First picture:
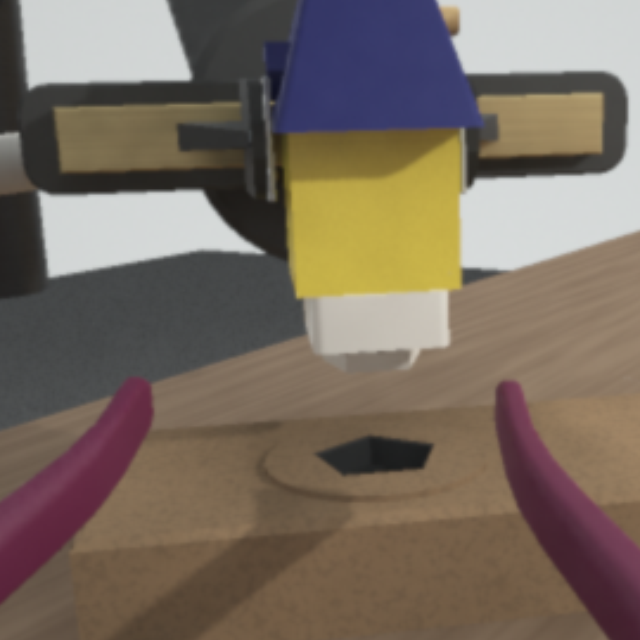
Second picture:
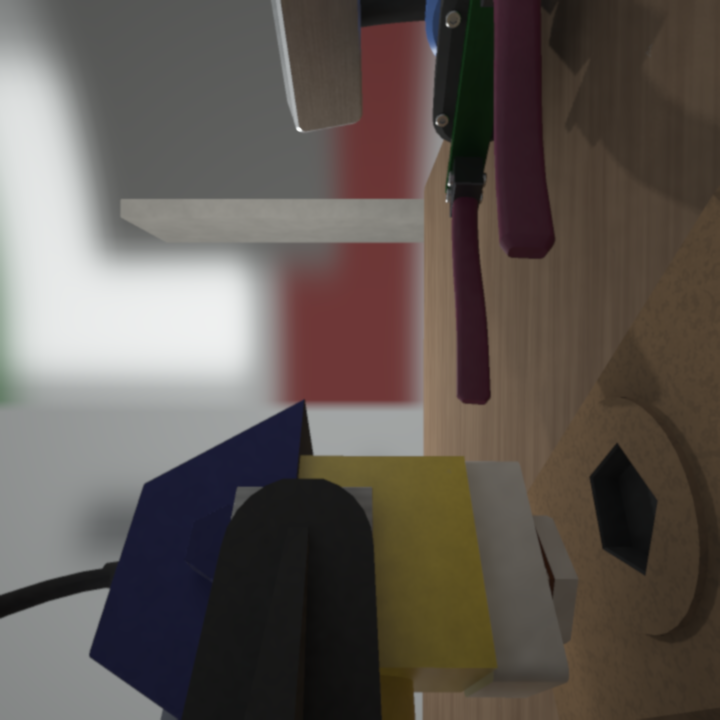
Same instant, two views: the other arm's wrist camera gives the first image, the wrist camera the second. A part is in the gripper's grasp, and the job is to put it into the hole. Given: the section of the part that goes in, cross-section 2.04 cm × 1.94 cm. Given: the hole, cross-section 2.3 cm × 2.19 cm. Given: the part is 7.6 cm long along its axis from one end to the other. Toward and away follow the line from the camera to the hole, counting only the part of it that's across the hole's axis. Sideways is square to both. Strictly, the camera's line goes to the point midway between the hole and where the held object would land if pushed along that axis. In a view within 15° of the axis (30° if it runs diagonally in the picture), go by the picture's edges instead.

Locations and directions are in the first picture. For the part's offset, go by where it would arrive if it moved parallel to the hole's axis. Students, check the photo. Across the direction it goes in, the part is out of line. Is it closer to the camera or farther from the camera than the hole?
Farther
